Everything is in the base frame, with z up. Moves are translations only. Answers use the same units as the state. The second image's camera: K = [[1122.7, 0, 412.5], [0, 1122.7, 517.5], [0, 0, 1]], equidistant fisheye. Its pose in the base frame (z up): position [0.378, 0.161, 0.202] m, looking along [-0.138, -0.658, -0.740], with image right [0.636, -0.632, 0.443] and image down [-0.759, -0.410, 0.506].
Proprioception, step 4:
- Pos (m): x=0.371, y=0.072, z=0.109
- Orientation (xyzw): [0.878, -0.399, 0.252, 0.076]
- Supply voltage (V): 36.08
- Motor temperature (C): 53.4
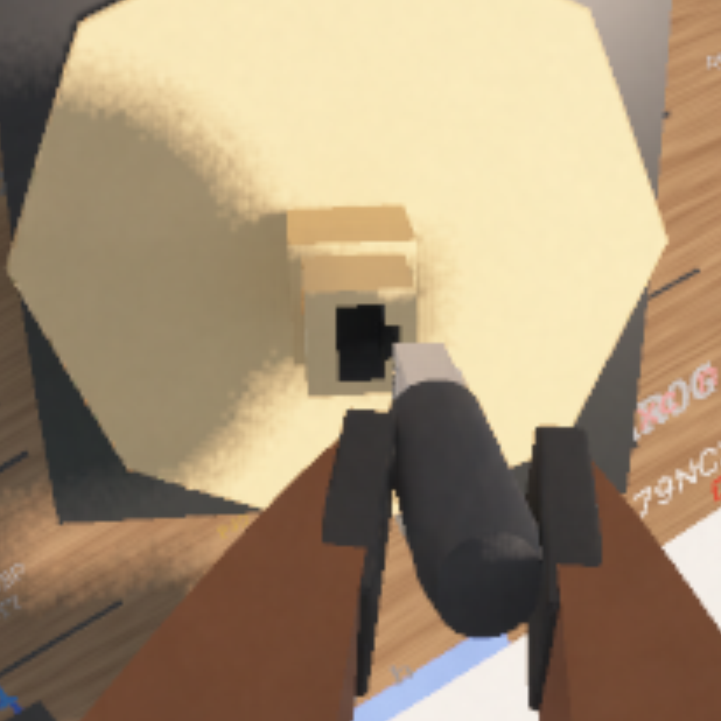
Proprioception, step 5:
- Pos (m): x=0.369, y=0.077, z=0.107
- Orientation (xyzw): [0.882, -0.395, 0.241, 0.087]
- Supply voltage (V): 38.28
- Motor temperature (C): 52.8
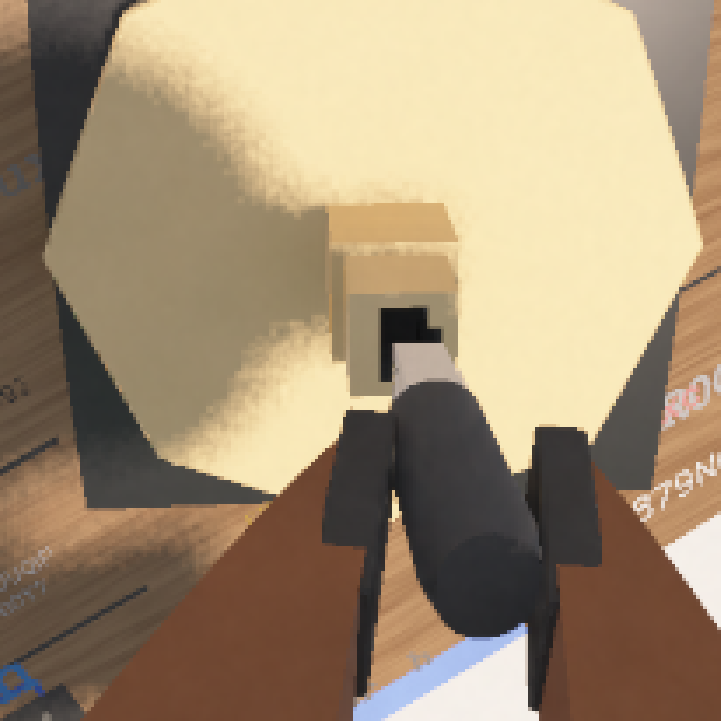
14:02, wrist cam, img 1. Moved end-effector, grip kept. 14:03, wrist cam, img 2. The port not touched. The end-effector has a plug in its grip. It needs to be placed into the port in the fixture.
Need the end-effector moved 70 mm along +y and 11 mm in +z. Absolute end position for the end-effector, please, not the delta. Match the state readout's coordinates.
x=0.369, y=0.147, z=0.118
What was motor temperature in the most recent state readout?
52.8 C
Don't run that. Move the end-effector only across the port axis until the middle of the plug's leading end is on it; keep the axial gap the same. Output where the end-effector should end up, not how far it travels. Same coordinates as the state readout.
x=0.367, y=0.075, z=0.107
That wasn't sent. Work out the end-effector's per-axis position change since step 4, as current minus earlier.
x=-0.002, y=0.005, z=-0.002
